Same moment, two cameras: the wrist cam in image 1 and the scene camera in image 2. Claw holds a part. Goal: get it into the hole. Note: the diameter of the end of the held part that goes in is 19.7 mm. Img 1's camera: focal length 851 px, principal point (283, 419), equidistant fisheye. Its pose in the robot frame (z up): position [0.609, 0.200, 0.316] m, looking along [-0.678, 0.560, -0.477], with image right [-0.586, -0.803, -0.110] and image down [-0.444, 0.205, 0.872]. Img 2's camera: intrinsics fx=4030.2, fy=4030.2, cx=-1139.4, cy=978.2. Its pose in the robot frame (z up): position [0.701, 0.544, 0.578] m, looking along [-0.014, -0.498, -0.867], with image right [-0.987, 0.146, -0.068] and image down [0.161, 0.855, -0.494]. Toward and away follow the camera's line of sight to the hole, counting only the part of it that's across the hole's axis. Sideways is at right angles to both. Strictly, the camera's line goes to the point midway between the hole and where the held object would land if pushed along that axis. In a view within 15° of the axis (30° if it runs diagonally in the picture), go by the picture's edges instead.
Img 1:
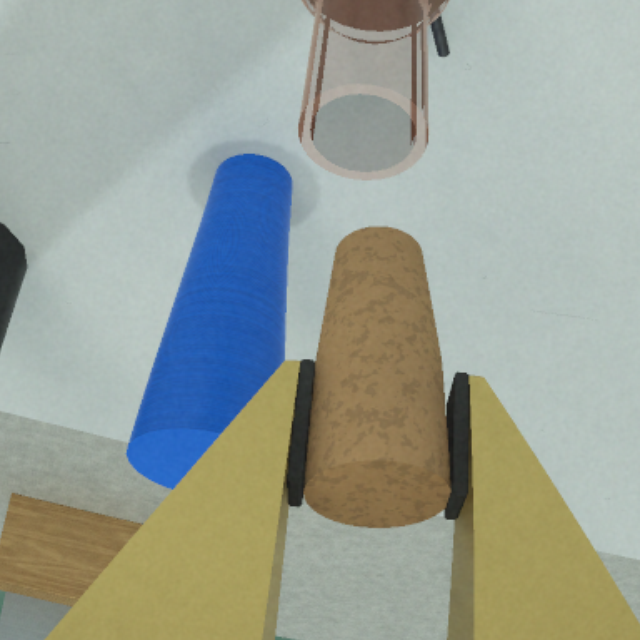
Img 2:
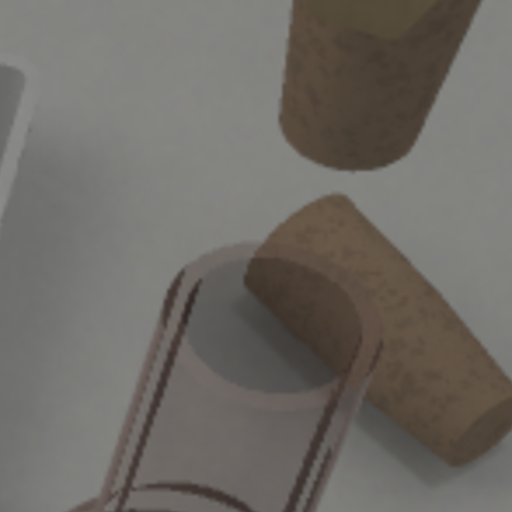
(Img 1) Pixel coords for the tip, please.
(378, 257)

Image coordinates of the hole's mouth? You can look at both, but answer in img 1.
(363, 134)

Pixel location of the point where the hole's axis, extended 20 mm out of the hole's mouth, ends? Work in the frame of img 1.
(357, 208)

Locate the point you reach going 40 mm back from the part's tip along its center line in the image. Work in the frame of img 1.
(377, 462)

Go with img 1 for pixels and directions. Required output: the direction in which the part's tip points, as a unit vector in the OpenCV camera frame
[0.07, -0.85, 0.53]

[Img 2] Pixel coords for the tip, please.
(348, 122)

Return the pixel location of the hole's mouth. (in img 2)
(272, 324)

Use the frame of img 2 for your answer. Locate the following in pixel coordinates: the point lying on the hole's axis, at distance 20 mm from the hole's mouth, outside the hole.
(313, 213)

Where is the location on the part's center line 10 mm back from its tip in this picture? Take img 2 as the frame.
(367, 57)

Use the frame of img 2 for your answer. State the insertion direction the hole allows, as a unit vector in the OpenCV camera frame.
[0.07, 0.49, 0.87]

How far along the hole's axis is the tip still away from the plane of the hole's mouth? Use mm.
30.9 mm

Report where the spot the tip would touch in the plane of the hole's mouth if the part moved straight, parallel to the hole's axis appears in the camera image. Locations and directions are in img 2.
(283, 298)

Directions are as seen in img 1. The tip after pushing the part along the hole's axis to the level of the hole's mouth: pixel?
(385, 136)

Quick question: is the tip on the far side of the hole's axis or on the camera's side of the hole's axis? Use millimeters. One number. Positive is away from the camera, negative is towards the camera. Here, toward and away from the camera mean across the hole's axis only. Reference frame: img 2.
4.3

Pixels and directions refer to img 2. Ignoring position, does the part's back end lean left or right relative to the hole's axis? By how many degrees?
left, 3°

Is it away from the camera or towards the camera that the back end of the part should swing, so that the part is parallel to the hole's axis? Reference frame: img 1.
away

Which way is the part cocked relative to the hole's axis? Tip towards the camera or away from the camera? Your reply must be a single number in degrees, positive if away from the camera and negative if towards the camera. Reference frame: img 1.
3

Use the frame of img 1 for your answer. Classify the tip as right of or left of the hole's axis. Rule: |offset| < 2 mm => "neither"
right
